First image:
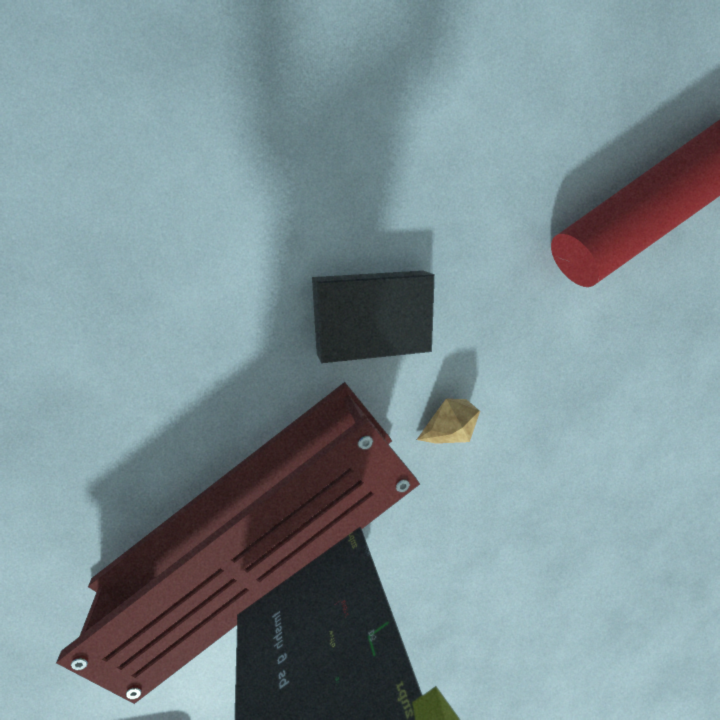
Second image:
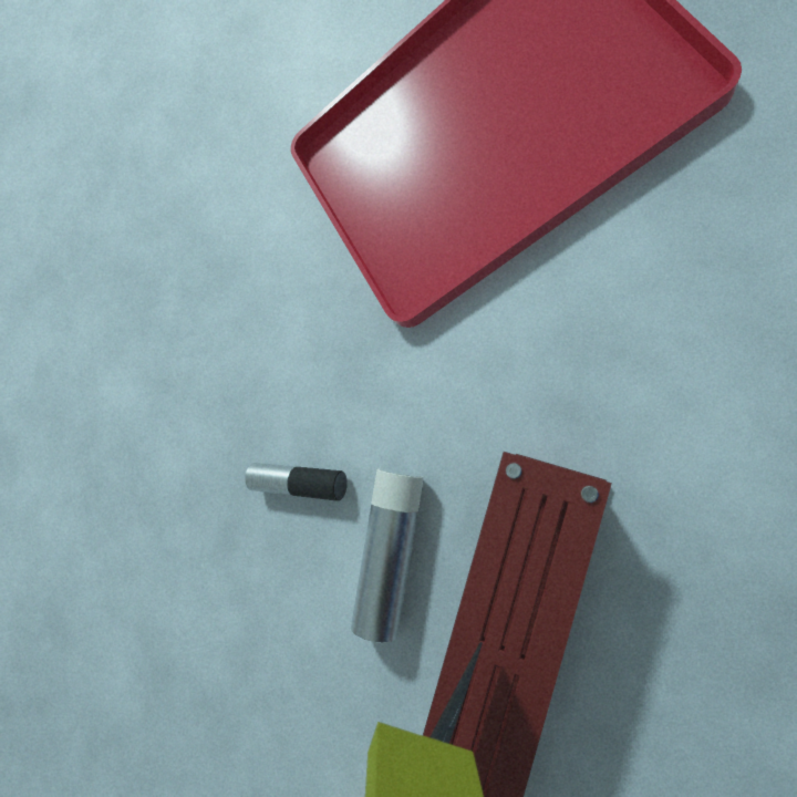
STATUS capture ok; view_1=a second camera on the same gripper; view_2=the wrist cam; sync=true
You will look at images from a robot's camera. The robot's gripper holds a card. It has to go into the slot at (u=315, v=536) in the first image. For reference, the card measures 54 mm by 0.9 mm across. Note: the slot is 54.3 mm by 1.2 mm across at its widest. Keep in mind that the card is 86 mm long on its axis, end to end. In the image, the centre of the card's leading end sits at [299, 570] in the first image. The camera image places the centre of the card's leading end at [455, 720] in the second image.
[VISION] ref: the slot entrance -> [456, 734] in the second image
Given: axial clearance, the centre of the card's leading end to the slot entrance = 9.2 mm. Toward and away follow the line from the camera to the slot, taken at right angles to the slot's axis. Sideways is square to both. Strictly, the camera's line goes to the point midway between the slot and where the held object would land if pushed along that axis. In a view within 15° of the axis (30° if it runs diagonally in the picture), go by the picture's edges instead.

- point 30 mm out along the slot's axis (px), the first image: [329, 601]
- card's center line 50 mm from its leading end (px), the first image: [320, 718]
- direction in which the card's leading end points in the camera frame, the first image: [-0.23, -0.32, 0.92]
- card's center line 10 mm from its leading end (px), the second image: [447, 736]
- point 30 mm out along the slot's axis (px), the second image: [430, 789]
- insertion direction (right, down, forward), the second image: [0.36, 0.11, 0.93]
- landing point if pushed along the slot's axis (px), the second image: [462, 707]
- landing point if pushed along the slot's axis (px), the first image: [296, 552]

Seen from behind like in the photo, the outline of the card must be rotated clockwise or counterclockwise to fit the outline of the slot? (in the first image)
counterclockwise

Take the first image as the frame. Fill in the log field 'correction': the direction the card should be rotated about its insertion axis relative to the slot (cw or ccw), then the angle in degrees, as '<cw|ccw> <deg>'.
ccw 2

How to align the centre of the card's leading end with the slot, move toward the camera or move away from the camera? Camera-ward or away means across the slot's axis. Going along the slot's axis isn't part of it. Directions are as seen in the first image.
toward

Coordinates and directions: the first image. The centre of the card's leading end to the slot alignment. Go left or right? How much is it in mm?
right, 7.9 mm

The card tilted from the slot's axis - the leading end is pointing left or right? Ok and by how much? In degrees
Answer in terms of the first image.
0°
